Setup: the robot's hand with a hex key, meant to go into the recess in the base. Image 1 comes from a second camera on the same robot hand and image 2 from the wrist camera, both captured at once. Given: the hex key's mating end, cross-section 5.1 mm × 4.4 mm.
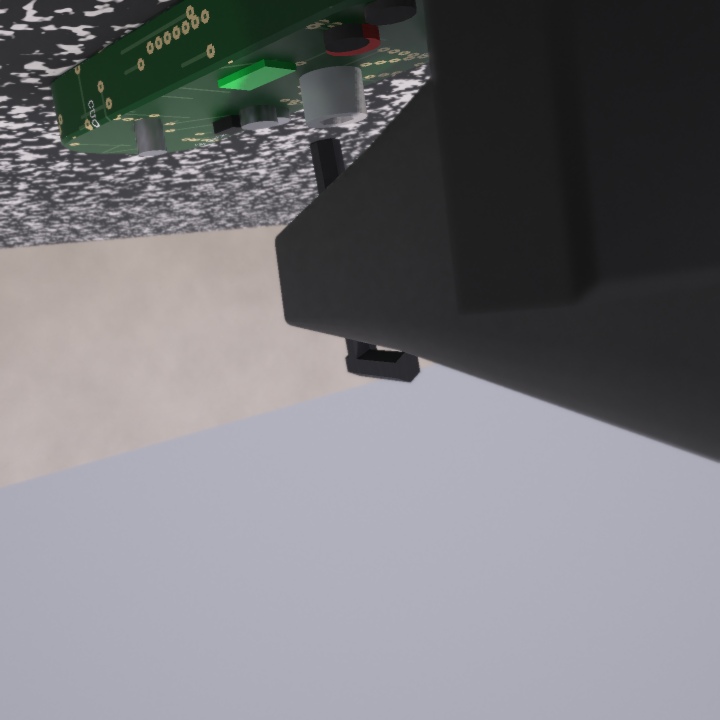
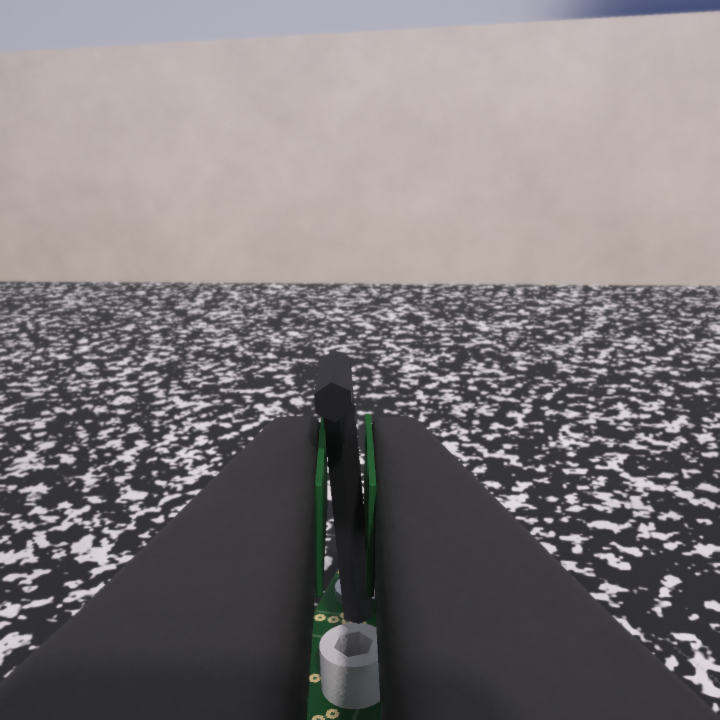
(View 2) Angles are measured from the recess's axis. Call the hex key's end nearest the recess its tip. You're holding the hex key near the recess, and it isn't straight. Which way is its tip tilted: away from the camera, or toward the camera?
toward

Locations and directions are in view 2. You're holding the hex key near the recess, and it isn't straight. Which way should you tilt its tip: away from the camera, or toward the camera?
away

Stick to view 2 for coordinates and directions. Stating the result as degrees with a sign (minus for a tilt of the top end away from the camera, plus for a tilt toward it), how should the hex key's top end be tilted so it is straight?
+2°

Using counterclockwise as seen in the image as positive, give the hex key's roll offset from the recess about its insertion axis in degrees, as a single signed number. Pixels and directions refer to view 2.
16

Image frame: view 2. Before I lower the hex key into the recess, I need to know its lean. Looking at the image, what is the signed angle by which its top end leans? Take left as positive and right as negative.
3°

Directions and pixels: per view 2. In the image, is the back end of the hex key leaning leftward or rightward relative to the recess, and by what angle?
Leftward, 3°

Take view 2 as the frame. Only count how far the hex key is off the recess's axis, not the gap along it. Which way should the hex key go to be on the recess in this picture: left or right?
left

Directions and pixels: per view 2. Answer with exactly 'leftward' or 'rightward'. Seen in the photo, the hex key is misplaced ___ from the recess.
rightward

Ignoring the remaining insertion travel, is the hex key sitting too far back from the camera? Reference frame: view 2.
Yes.

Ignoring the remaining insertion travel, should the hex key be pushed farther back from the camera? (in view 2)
No.
